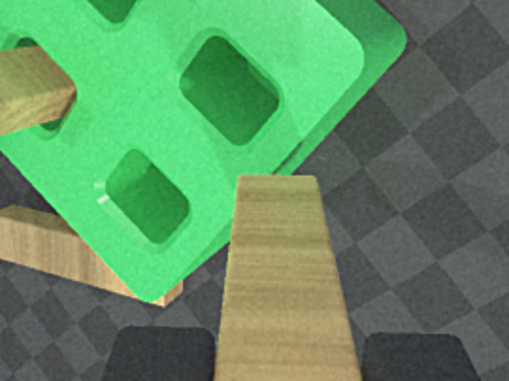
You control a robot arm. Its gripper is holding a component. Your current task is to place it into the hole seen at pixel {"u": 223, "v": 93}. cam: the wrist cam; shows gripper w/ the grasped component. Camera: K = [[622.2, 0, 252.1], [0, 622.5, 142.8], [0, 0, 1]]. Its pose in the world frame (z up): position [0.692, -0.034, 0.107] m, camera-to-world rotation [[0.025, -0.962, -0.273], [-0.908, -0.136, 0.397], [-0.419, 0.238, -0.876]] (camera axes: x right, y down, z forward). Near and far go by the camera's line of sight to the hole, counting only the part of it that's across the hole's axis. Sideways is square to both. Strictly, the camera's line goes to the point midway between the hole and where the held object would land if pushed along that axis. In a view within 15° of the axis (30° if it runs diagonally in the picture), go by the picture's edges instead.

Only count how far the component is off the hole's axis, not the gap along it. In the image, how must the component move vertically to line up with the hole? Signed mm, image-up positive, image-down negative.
+22.2 mm
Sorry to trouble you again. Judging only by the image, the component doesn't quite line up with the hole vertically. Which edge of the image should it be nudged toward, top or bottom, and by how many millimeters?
Top, 22.2 mm
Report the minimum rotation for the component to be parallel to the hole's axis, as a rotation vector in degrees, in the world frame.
[-24, 2, 0]
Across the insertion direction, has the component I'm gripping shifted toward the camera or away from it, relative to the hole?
It has shifted toward the camera.
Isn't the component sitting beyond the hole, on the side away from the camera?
No
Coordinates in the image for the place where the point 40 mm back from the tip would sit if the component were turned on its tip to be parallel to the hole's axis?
[152, 304]
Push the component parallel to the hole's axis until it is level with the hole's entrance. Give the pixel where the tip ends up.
[285, 194]
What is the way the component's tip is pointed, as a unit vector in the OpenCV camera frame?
[0.02, -0.30, 0.95]
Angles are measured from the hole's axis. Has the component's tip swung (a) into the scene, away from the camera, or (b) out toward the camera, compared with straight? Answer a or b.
a
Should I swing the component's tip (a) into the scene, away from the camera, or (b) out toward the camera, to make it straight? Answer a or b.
b
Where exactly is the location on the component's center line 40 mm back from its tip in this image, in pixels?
[282, 333]
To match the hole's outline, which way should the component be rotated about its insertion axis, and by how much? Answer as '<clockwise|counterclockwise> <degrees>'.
clockwise 38
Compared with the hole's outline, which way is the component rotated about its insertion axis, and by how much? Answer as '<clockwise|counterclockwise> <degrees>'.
counterclockwise 38
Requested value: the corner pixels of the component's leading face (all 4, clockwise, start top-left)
[237, 173], [317, 175], [315, 229], [236, 227]
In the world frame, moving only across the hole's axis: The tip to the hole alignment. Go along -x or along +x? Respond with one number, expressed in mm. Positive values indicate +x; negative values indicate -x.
17.8
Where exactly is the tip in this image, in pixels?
[276, 201]
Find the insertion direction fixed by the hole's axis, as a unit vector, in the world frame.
[0.00, 0.00, -1.00]
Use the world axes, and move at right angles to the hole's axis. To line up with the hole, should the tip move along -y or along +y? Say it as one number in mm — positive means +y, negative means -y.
13.2
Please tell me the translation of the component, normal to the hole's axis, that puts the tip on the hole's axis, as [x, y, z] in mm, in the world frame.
[17.8, 13.2, 0.0]
